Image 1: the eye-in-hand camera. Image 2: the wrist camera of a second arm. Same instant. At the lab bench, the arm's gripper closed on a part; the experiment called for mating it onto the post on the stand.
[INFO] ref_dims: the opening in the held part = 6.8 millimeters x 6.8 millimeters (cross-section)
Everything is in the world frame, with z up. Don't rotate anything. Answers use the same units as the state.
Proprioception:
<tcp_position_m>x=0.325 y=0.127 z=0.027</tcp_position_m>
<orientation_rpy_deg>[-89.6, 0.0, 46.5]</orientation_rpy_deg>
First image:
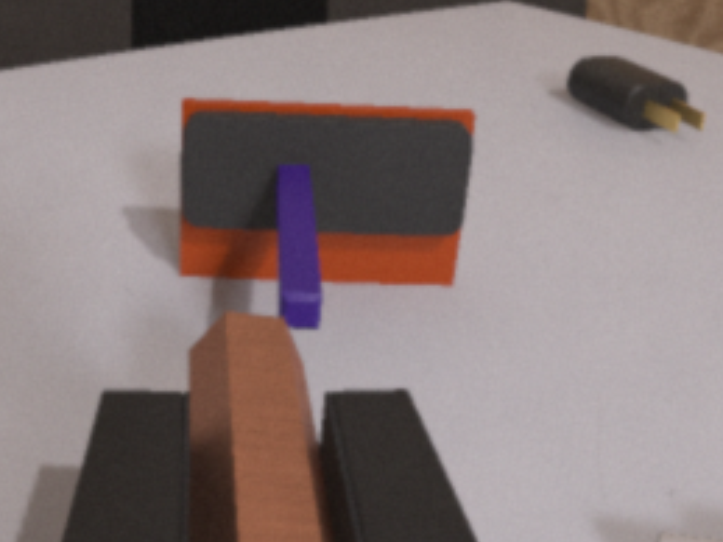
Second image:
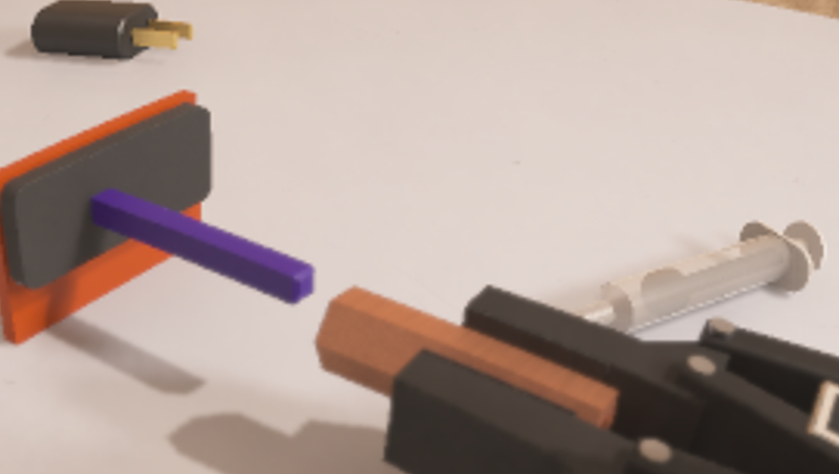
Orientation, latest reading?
[-89.6, 0.0, 46.5]
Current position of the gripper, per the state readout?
x=0.325 y=0.127 z=0.027
